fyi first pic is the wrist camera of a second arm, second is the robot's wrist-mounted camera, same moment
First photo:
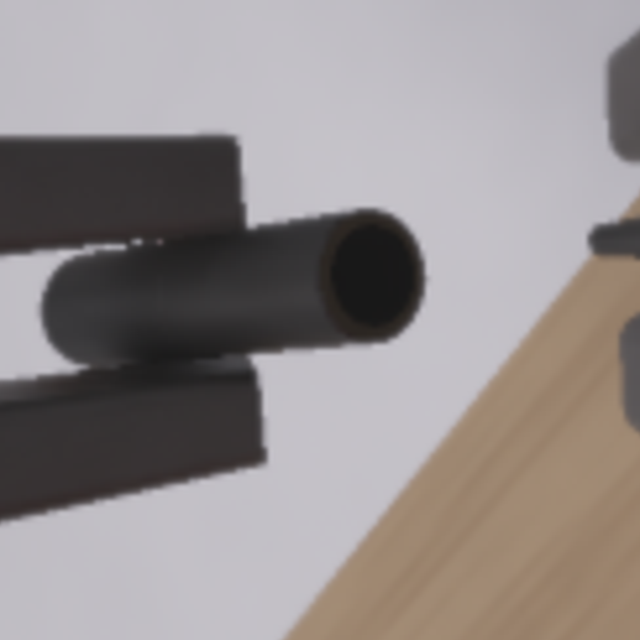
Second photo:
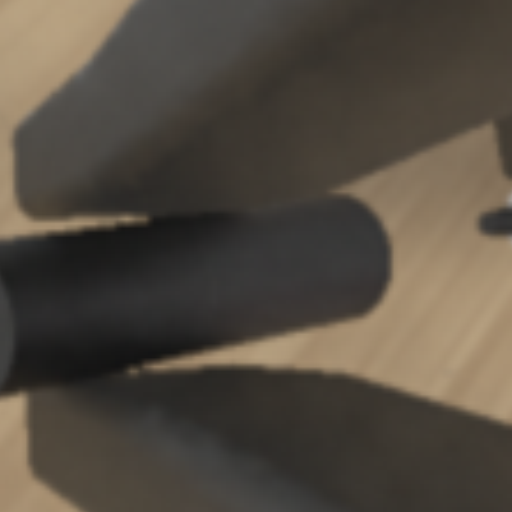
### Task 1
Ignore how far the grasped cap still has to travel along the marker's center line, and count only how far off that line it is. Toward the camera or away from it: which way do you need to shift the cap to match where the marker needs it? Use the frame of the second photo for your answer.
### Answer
Away
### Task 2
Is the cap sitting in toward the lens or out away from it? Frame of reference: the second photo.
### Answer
in
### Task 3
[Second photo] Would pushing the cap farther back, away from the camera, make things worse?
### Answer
No
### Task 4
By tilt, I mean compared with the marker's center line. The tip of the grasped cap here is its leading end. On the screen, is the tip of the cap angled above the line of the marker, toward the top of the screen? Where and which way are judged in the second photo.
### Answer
Yes
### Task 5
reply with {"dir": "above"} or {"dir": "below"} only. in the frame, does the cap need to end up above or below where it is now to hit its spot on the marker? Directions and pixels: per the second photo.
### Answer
{"dir": "above"}
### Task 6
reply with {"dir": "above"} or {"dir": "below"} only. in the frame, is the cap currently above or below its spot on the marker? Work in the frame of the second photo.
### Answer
{"dir": "below"}
